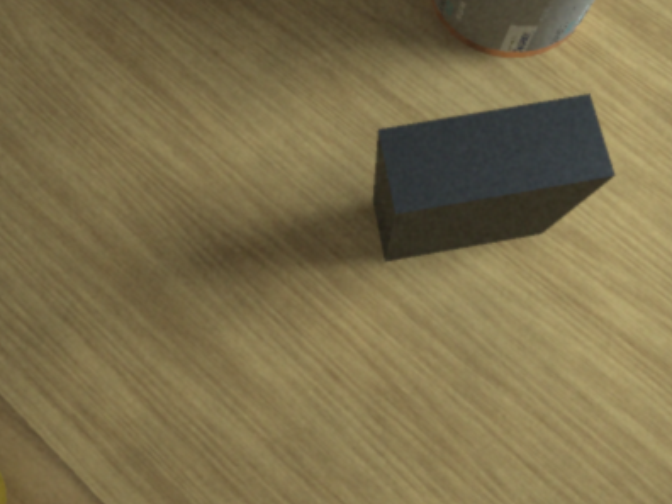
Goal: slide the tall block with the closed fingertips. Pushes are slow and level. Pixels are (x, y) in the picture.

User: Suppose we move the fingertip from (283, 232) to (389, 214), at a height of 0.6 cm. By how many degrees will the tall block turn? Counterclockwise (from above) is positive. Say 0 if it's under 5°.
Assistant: 0
